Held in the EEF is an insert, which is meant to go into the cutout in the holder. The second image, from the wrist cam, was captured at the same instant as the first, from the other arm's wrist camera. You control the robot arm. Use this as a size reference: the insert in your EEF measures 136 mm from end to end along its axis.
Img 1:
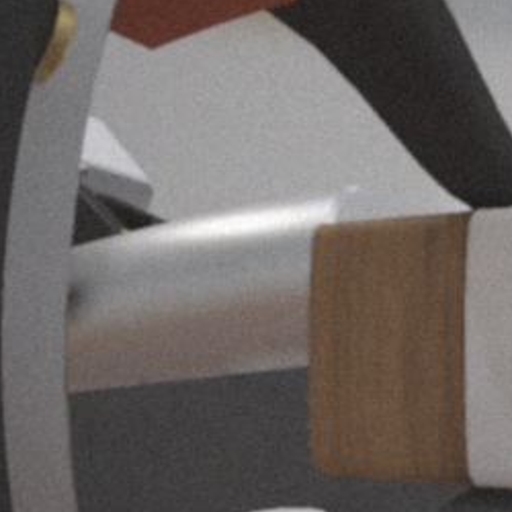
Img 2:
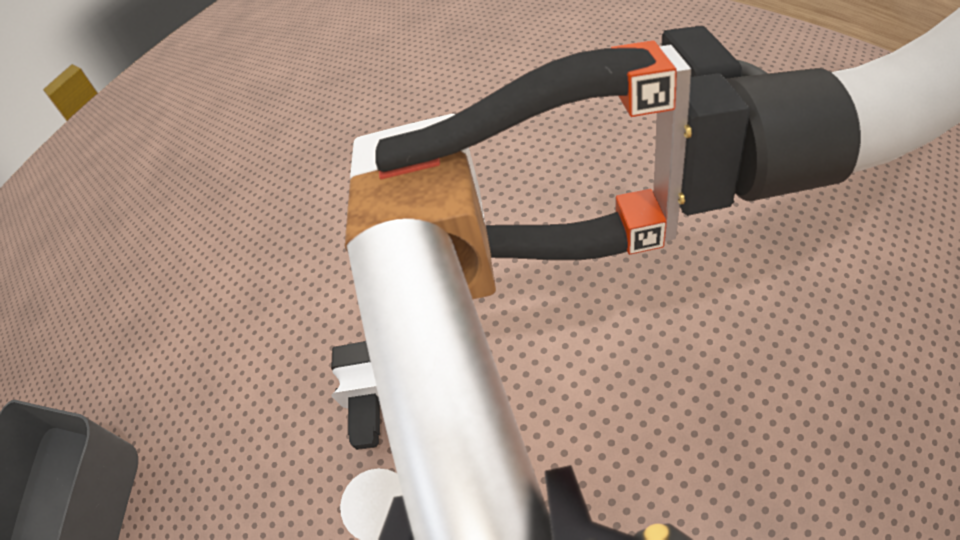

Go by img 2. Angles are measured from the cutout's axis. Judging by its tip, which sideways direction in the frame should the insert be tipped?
Right

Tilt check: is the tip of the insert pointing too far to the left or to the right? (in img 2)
left

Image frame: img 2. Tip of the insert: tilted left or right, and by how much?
Left by 11°

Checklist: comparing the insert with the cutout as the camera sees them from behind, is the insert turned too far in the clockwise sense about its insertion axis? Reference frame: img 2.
No

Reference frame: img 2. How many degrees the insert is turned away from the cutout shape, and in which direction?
2° counterclockwise

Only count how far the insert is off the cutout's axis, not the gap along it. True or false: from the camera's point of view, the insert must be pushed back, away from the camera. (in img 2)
True

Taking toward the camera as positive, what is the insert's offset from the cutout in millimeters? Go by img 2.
14.1 mm

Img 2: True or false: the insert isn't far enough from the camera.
True

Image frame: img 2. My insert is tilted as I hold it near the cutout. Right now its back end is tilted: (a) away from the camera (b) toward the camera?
a

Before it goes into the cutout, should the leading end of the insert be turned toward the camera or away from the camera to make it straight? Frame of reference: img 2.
away

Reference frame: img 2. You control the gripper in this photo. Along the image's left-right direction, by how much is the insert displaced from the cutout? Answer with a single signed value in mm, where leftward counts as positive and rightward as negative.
+9.5 mm

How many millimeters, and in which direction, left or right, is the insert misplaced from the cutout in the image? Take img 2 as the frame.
9.5 mm, left

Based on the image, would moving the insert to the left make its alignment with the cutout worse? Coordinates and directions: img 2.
Yes
